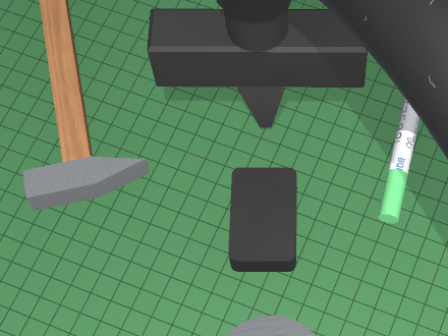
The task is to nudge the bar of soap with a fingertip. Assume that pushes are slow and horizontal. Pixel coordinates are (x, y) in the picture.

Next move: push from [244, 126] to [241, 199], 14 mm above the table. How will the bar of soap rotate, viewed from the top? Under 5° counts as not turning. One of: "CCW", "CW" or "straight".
CCW

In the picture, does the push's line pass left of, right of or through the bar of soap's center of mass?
Left of it

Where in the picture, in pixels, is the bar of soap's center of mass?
[263, 219]

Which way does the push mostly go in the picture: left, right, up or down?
down
